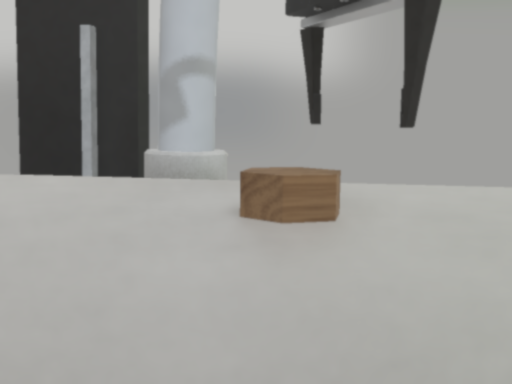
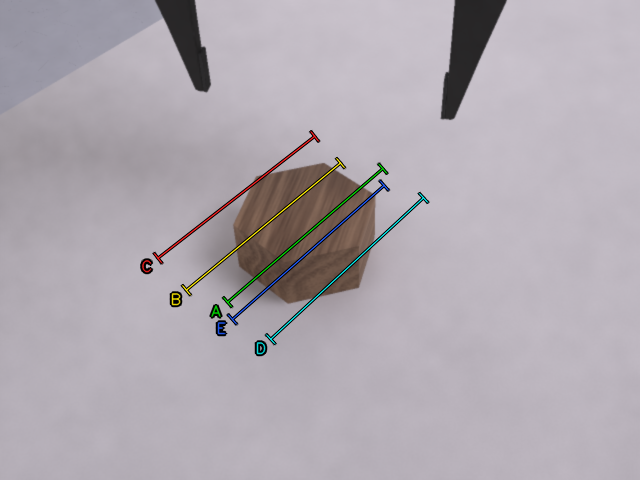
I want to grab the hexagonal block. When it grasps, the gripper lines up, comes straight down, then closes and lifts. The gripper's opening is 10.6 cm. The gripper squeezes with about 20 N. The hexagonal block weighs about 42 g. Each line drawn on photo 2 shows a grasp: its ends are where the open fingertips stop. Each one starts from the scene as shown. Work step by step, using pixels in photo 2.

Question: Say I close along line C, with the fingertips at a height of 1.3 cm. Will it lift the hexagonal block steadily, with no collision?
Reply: Open fingertips: (157, 258) and (314, 136)
Way in: clear.
Between the pads: nothing. They close 0.6 cm to the side of it.
Answer: No.

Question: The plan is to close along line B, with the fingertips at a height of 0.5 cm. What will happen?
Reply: Open fingertips: (186, 290) and (340, 163)
Way in: clear.
The fingers overlap it by 2.1 cm from their tips.
They meet a corner or a slope.
That's too steep for friction to hold.
Answer: It slips out as the fingers close.
